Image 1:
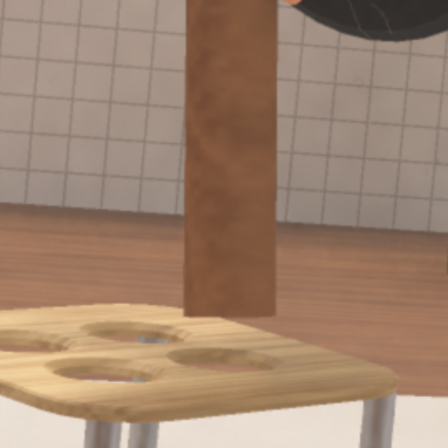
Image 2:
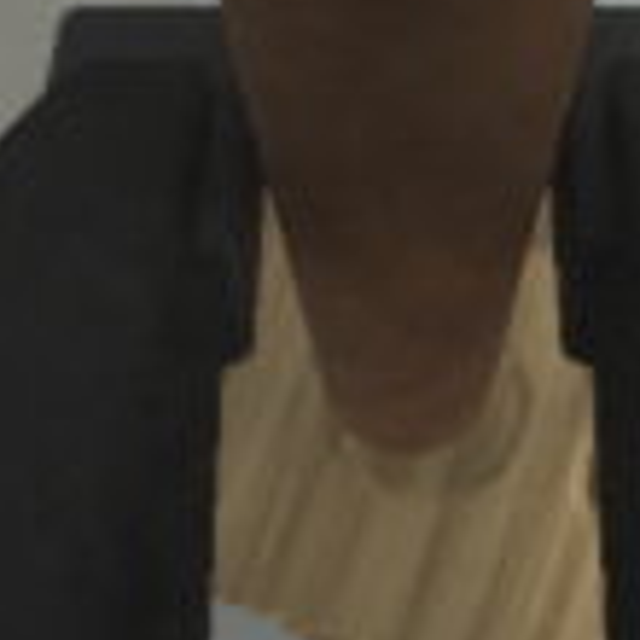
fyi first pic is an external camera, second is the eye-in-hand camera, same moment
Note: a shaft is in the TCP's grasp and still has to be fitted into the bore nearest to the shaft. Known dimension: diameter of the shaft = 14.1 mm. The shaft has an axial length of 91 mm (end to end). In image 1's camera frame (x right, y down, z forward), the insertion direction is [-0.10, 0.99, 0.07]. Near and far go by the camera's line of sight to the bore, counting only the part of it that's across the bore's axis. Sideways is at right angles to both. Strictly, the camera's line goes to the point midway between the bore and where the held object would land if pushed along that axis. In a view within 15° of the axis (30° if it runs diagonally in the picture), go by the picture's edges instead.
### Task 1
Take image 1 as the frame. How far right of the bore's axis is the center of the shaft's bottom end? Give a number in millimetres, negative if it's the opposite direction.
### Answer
0.1
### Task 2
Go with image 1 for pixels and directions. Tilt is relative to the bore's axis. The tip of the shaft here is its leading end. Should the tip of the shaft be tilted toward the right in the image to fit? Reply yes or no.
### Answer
no
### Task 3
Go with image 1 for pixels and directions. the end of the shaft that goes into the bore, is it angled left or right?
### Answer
right
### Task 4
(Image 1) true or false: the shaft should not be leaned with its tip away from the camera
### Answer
false
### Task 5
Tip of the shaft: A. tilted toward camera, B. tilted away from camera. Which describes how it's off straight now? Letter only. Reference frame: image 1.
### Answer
A
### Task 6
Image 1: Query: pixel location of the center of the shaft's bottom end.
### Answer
(229, 316)
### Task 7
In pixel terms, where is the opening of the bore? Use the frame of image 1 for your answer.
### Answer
(225, 359)
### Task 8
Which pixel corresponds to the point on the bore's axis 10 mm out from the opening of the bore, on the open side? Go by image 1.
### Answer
(231, 295)
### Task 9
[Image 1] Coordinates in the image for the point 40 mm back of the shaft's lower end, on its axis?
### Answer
(231, 57)
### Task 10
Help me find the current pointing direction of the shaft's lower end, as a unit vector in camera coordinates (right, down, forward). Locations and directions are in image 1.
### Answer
[0.00, 1.00, -0.05]
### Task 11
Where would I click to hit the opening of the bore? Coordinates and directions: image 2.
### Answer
(426, 403)
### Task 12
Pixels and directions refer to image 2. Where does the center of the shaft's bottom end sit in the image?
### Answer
(407, 371)
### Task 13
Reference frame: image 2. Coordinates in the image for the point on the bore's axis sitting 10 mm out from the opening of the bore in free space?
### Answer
(409, 373)
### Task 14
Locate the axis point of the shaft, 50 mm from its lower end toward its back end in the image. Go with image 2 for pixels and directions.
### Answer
(407, 183)
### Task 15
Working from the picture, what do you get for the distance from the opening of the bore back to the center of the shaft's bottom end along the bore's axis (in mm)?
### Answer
7.0 mm
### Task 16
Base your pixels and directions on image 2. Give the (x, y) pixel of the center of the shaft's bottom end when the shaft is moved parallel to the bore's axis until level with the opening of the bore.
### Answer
(418, 392)
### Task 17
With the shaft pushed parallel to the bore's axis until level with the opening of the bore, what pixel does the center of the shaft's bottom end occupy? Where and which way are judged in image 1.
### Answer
(225, 360)
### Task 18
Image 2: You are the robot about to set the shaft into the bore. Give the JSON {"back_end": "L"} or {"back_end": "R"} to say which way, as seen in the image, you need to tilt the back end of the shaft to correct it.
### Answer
{"back_end": "L"}
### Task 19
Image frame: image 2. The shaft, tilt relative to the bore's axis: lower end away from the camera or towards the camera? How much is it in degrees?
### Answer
away, 8°
